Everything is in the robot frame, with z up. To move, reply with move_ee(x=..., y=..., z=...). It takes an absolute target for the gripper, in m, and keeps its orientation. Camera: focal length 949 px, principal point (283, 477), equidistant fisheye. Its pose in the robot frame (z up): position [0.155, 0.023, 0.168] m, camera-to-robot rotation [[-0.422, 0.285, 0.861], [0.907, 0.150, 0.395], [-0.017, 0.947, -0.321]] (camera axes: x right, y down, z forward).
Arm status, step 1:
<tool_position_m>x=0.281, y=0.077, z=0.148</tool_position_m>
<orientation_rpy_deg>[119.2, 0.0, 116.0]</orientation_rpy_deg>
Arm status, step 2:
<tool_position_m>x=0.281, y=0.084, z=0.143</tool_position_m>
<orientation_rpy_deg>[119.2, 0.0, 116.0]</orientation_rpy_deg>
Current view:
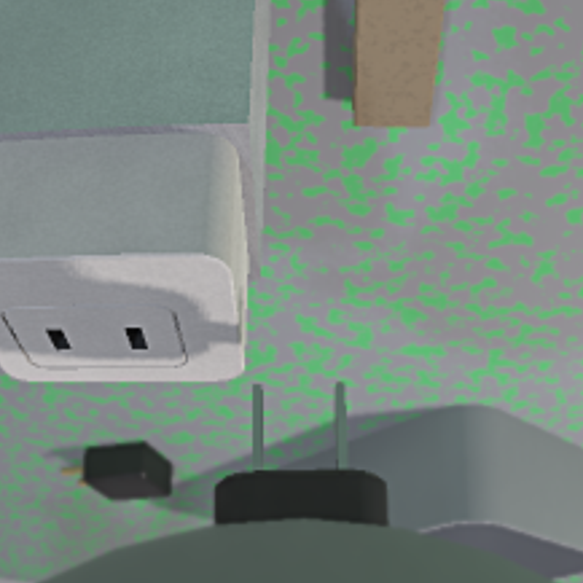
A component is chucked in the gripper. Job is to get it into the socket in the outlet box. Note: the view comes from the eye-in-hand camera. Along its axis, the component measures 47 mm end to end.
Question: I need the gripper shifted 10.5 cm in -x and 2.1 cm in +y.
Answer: move_ee(x=0.176, y=0.105, z=0.143)

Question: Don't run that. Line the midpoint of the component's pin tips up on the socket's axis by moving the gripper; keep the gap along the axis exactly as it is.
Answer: move_ee(x=0.292, y=0.054, z=0.143)
